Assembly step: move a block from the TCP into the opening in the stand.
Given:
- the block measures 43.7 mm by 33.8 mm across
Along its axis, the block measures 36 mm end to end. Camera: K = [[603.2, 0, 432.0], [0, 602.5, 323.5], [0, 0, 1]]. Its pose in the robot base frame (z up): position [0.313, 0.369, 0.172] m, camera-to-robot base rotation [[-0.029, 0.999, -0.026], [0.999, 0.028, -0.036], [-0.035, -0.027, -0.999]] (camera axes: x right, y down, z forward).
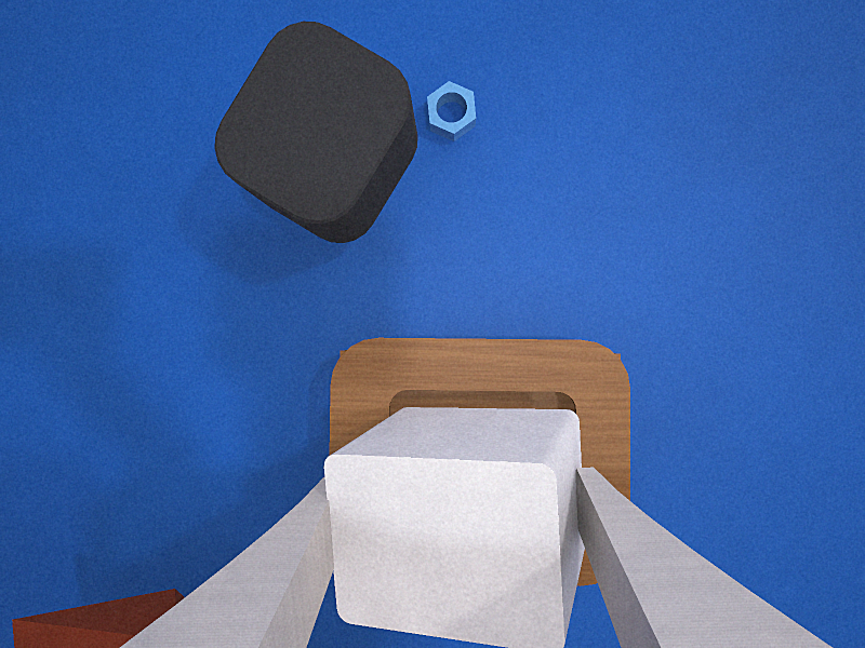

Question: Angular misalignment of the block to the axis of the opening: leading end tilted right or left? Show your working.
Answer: Leading end at (487, 478)
30 mm back along its center line: (448, 534)
If it were straight, that would be at (496, 515)
The difference has a component of 48.2 px left
At about 5.33 px/mm, that's 48.2 / 5.33 = 9.0 mm
Its rear end leans asin(9.0 / 30) = 17° that way, so its leading end points right
Answer: Right
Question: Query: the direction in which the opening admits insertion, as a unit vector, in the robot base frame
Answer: [0.00, 0.00, -1.00]
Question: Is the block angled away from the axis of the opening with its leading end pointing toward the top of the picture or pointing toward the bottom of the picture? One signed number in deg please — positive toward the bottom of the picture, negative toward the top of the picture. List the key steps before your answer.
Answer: Leading end at (487, 478)
30 mm back along its center line: (448, 534)
If it were straight, that would be at (496, 515)
The difference has a component of 22.8 px toward the bottom of the picture
At about 5.36 px/mm, that's 22.8 / 5.36 = 4.3 mm
Its rear end leans asin(4.3 / 30) = 8° that way, so its leading end points toward the top of the picture
Answer: -8
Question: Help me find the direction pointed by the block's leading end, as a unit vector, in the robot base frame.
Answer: [-0.15, 0.30, -0.94]
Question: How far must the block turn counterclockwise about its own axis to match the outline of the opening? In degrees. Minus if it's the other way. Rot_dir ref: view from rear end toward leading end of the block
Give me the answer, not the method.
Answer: -3
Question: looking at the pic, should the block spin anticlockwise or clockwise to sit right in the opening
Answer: clockwise
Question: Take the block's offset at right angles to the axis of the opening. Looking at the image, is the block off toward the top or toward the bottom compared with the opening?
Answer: It's off toward the bottom of the image.
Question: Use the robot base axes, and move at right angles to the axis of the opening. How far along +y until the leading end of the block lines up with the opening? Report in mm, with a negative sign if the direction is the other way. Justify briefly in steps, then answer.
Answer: Move right ≈ -0.8 mm, along [-0.03, 1.00, 0.00]
Move toward the bottom of the picture ≈ -0.6 mm, along [1.00, 0.03, 0.00]
y: -0.8 × 1.0 + -0.6 × 0.03 = -0.8 mm
Answer: -0.8
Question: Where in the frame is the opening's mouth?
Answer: (481, 465)
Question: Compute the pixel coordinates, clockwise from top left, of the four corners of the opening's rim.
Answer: (389, 389), (576, 392), (575, 541), (387, 537)
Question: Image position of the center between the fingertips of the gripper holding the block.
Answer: (458, 500)
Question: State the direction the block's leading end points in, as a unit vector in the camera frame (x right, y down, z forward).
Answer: [0.33, -0.12, 0.94]
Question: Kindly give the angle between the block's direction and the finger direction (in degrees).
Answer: 17
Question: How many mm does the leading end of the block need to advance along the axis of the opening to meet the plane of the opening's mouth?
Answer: Unclear when looking along the axis: roughly 2 to 19 mm. A look from the side would help.
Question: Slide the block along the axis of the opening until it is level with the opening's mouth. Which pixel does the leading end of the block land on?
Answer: (484, 467)
